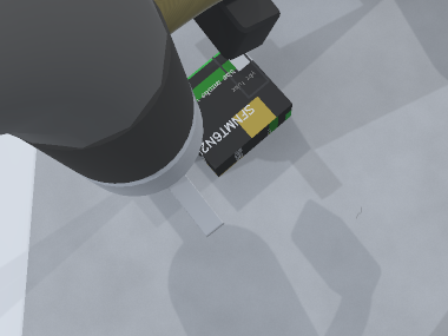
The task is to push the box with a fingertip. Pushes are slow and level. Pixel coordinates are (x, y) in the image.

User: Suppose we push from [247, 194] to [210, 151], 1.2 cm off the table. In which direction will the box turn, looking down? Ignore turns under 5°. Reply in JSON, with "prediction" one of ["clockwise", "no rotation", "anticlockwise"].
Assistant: {"prediction": "clockwise"}
